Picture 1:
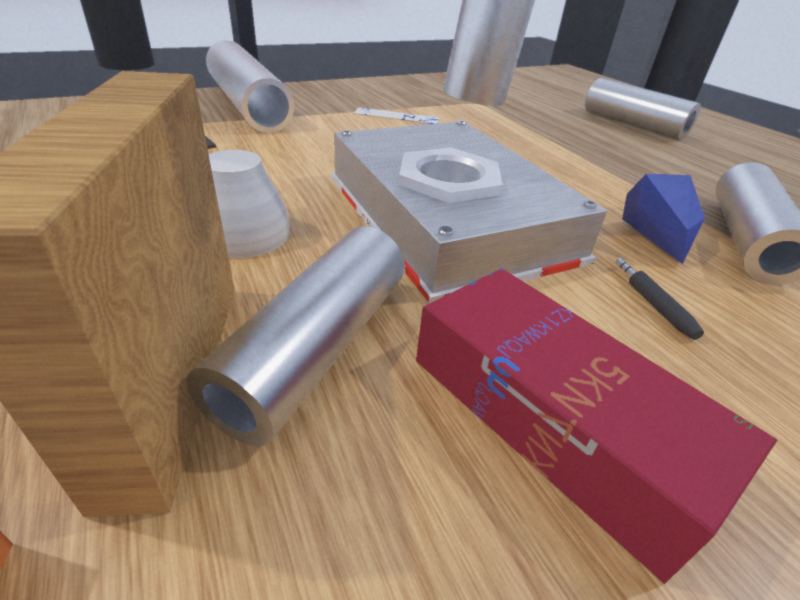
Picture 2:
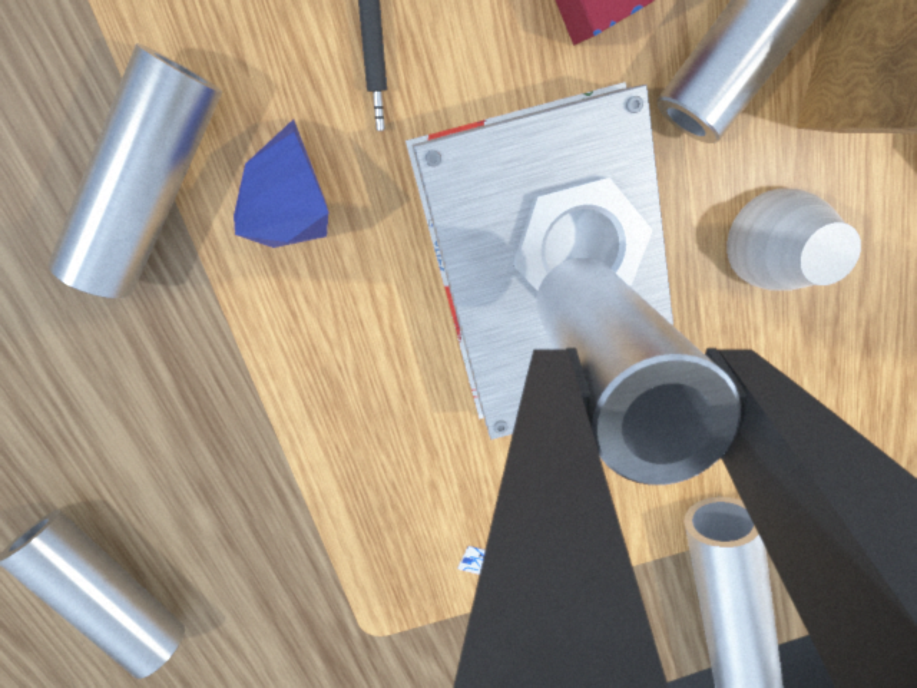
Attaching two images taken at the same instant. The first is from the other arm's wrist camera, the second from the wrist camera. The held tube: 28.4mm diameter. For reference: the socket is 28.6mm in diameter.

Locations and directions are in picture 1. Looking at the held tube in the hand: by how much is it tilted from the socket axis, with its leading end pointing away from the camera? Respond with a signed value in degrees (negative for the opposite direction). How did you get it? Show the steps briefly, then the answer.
If it were straight, the held tube would be seen about 76° from end-on
It's seen about 78° from end-on
Its rear end leans 78 - 76 = 2° away from the camera, so its leading end points towards the camera
=> -2

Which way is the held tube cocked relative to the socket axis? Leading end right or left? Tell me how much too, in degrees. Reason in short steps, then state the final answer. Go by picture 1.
Leading end at (474, 95)
30 mm back along its center line: (493, 19)
If it were straight, that would be at (486, 18)
The difference has a component of 7.3 px right
At about 2.46 px/mm, that's 7.3 / 2.46 = 3.0 mm
Its rear end leans asin(3.0 / 30) = 6° that way, so its leading end points left
=> left, 6°

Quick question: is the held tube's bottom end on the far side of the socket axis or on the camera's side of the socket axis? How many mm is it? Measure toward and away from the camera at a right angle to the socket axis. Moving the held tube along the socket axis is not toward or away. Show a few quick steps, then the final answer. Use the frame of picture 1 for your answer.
Picture 1: leading end at (474, 95), socket at (450, 167)
Picture 2: leading end at (579, 300), socket at (583, 249)
Let g be the gap along the axis, d the offset away from picture 1's camera, and s the offset to the right in picture 1
s ≈ 5.6 mm
In picture 1 it looks 32.0 mm out along the axis: 0.93 g + 0.37 d - 0.01 s = 32.0
In picture 2 it looks 14.6 mm across the axis (down is positive): 0.98 d + 0.2 s = 14.6
Solving: g = 29.0 mm, d = 13.8 mm
=> far side, 13.8 mm
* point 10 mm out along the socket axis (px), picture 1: (453, 146)
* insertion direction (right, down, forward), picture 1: [-0.07, 0.78, 0.62]
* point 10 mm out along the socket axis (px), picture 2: (592, 254)
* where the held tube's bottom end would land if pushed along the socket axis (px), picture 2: (556, 278)
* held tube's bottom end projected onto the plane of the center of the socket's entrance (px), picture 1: (464, 158)
